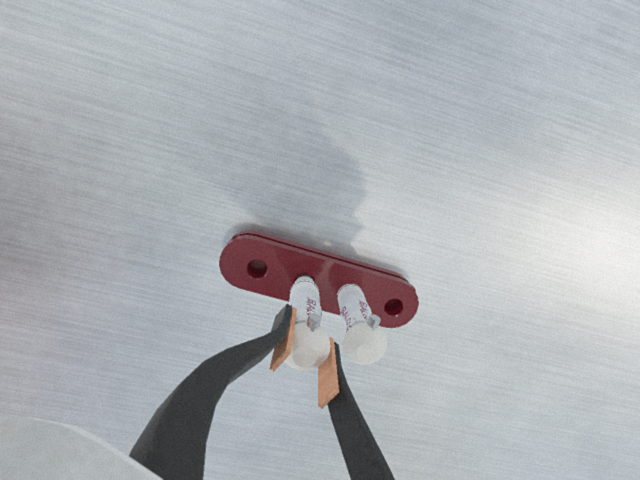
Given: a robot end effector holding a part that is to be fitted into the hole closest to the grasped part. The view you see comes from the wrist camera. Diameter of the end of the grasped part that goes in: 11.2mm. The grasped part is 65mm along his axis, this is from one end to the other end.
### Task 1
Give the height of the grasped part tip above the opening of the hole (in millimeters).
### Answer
5 mm

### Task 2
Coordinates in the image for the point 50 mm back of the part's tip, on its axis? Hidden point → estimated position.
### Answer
(304, 334)

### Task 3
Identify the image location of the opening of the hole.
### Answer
(304, 282)

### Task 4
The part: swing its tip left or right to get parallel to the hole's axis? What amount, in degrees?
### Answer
0°

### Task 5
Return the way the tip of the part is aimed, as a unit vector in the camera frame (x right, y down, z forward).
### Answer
[-0.05, -0.29, 0.96]

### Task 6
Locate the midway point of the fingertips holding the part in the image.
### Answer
(307, 329)

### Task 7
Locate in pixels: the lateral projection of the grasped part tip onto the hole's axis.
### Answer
(304, 286)

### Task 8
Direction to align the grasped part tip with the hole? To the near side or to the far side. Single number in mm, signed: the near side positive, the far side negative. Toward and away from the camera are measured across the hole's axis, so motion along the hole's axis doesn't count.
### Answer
-1

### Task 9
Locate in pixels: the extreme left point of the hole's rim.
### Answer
(294, 283)

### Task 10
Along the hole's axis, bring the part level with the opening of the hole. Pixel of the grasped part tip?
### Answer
(304, 281)

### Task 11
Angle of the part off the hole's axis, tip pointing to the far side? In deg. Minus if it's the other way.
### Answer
0
